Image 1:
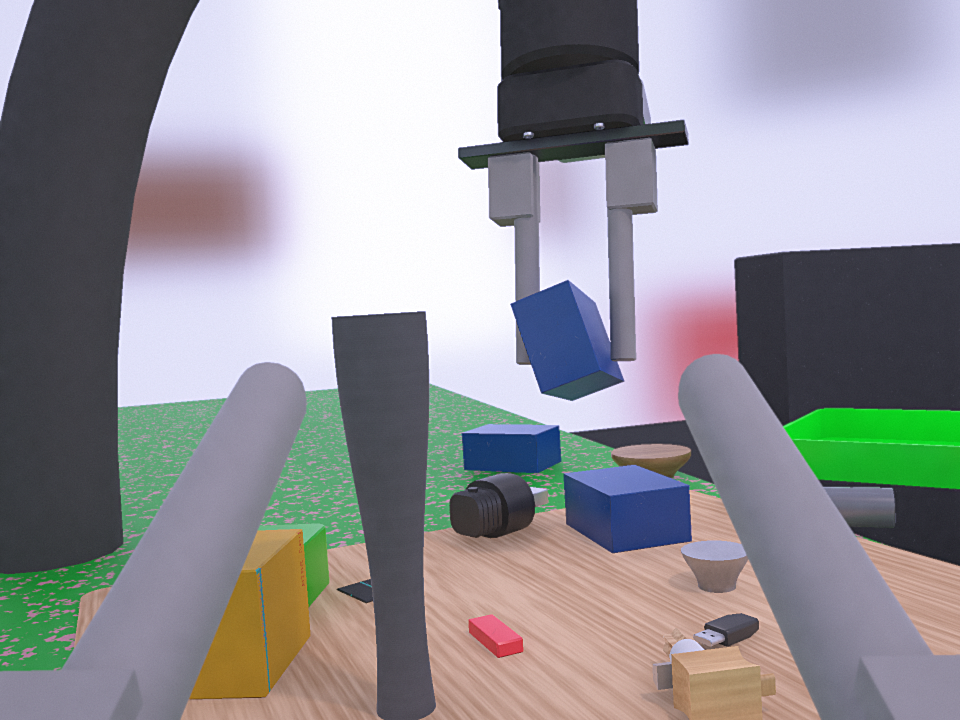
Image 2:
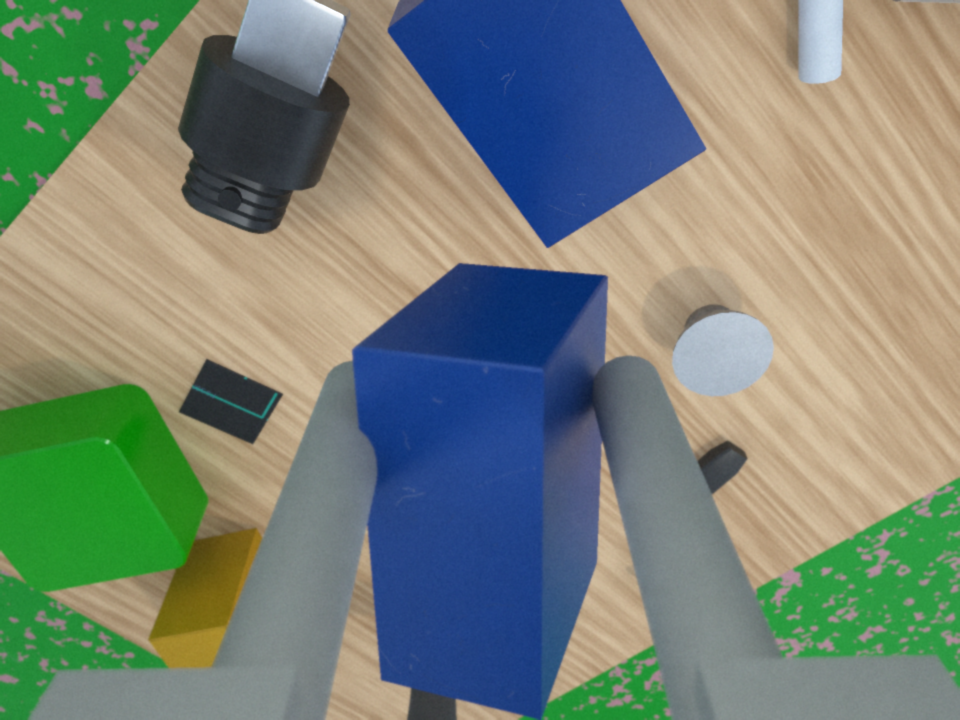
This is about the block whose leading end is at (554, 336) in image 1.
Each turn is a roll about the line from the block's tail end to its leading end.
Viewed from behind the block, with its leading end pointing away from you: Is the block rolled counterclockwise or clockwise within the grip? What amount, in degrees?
19° clockwise

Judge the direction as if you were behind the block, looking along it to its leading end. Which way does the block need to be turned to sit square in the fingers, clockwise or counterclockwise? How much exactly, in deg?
19° counterclockwise
